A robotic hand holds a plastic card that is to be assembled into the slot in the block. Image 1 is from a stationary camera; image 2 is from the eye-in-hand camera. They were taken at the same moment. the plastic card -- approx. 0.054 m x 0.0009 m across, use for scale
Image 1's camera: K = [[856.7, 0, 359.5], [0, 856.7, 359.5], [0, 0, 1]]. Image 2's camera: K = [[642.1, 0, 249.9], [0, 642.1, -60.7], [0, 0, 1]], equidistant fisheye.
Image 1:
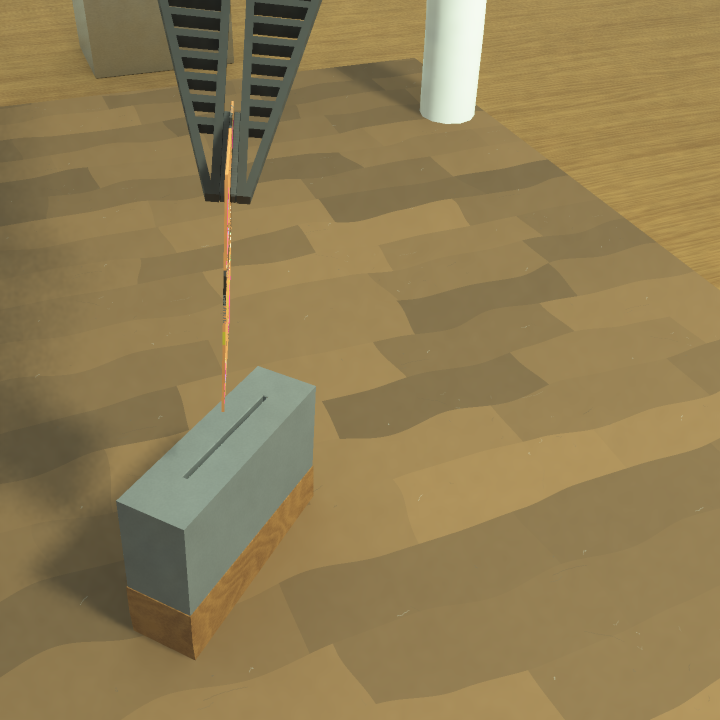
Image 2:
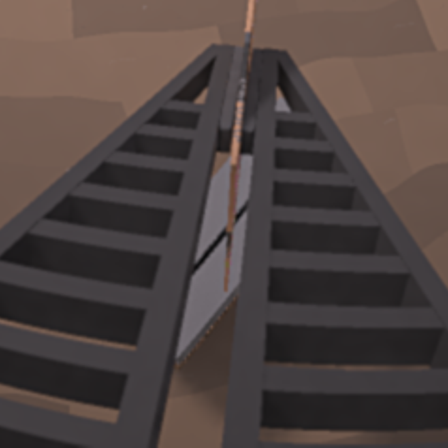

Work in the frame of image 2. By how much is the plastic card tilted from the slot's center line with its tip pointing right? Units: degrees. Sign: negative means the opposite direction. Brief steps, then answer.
Tip at (235, 197)
50 mm back along its center line: (242, 113)
If it were straight, that would be at (251, 123)
The difference has a component of 10.6 px left
At about 4.94 px/mm, that's 10.6 / 4.94 = 2.1 mm
Its back end leans asin(2.1 / 50) = 2° that way, so its tip points right
Answer: 2

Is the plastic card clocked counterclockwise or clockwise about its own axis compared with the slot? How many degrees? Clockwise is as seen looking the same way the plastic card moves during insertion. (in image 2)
counterclockwise, 31°

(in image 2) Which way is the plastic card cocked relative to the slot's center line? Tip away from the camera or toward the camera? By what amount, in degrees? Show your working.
If it were straight, the plastic card would be seen about 18° from end-on
It's seen about 20° from end-on
Its back end leans 20 - 18 = 2° away from the camera, so its tip points toward the camera
Answer: toward, 2°
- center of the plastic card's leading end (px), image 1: (225, 362)
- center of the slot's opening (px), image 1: (227, 434)
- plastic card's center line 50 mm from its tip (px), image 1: (227, 240)
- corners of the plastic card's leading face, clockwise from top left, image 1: (226, 321), (229, 321), (224, 409), (221, 409)
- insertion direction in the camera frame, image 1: [-0.06, 0.82, 0.57]
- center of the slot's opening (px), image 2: (229, 226)
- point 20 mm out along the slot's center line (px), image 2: (233, 209)
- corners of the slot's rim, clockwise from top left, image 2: (276, 163), (281, 166), (178, 292), (173, 289)
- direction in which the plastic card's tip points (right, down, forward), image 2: [-0.05, 0.68, 0.73]
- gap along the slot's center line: 32.9 mm
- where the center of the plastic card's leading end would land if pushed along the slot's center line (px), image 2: (229, 227)
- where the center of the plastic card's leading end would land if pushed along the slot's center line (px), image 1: (227, 433)

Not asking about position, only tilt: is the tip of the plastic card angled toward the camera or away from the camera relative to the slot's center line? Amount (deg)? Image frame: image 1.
away, 2°
